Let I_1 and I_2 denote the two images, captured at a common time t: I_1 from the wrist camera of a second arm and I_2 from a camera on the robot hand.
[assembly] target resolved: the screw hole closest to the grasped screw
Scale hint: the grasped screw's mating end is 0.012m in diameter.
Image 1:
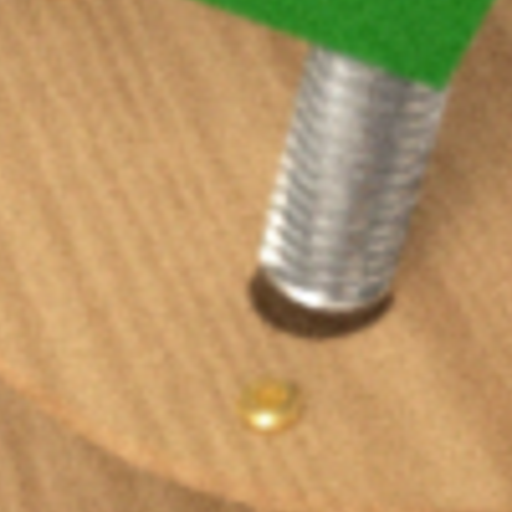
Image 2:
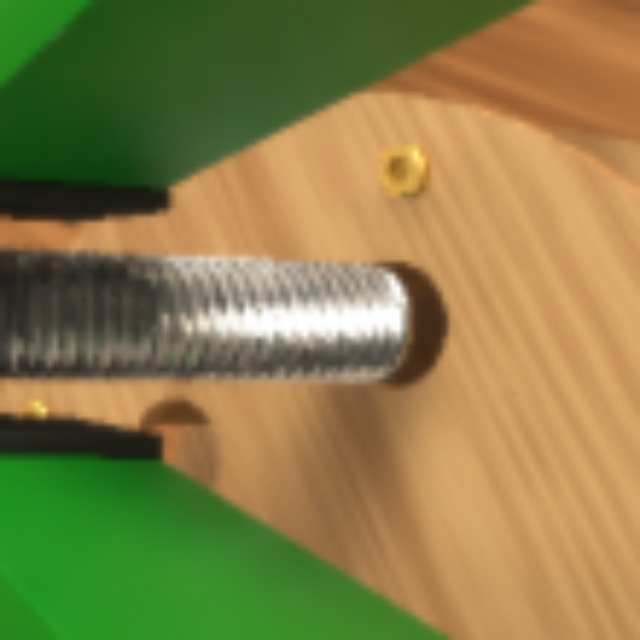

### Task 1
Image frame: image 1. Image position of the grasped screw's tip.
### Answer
(325, 264)

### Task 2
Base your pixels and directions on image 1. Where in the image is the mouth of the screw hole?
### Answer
(322, 288)

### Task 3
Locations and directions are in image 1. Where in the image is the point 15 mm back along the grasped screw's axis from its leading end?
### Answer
(361, 131)

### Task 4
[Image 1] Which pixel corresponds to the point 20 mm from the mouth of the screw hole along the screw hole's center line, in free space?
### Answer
(314, 104)

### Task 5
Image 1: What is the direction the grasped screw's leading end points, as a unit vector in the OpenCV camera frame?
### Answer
[-0.21, 0.71, 0.67]

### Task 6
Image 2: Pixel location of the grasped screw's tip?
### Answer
(371, 323)

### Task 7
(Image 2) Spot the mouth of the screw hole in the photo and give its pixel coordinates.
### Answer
(390, 324)

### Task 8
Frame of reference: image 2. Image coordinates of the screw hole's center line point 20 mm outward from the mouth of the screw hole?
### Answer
(265, 316)

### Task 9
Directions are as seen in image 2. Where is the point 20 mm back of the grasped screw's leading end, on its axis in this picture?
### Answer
(208, 319)

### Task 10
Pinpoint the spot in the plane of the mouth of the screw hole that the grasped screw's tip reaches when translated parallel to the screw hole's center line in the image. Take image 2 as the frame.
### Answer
(387, 324)

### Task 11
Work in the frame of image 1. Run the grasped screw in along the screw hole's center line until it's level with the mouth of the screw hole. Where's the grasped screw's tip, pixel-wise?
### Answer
(326, 288)

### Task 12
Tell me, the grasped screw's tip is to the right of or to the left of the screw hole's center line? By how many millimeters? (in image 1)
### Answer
0.4 mm right

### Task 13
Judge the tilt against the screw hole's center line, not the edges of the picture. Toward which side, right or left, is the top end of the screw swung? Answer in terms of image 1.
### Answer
right

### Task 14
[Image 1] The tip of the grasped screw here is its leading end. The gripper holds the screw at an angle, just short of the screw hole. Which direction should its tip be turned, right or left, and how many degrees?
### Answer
Right, 13 degrees

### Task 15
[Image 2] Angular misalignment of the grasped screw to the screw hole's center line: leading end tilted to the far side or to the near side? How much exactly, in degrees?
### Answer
13° to the near side
